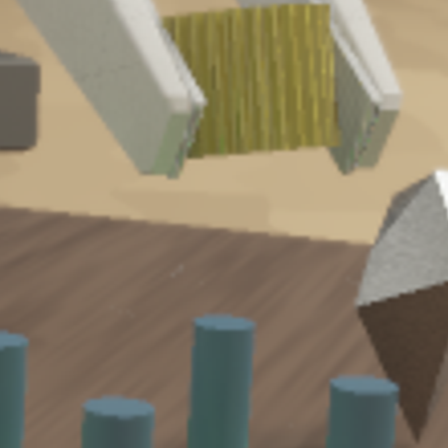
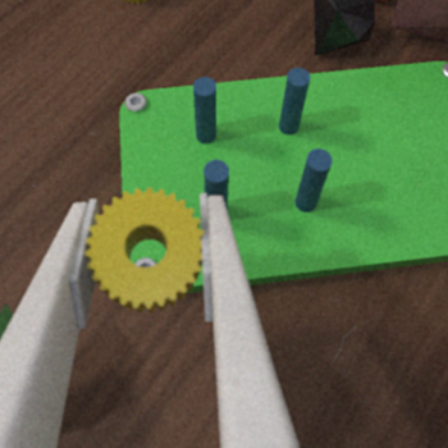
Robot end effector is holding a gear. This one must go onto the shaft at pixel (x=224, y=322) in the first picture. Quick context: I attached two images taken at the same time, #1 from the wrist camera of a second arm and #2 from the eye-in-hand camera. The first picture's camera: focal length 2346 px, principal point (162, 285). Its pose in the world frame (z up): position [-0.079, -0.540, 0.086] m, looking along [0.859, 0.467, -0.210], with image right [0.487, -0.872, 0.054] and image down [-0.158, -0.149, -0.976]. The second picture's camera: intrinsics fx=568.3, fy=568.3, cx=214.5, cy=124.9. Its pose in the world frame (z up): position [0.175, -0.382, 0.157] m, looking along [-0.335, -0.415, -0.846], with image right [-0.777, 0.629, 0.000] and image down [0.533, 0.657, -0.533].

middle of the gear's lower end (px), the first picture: (248, 153)
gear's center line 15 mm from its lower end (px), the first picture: (237, 23)
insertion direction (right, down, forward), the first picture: [-0.05, 0.98, 0.21]
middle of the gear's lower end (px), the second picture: (149, 258)
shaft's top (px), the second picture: (216, 170)
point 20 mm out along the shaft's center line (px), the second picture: (216, 128)
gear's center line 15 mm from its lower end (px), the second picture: (146, 246)
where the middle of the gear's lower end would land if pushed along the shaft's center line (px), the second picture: (155, 278)
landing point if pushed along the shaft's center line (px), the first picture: (241, 265)
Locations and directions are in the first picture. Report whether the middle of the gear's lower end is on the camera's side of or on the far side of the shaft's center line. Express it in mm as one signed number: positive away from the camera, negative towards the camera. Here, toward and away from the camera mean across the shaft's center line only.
30.3
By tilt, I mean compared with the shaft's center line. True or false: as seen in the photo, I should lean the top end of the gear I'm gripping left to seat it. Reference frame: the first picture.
False
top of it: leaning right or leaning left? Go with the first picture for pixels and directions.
left
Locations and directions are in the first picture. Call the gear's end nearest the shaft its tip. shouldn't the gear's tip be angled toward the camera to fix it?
no
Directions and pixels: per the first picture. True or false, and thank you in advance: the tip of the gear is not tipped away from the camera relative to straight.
True
